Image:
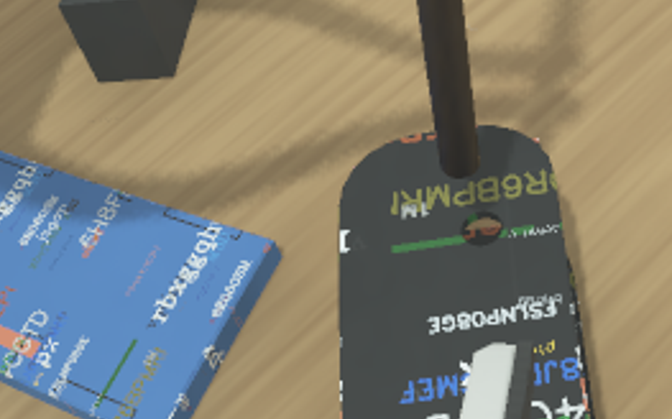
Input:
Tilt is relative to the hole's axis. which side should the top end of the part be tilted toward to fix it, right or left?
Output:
left

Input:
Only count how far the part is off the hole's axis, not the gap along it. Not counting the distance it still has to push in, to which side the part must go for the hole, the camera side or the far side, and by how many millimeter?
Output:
To the far side, 1.1 mm.
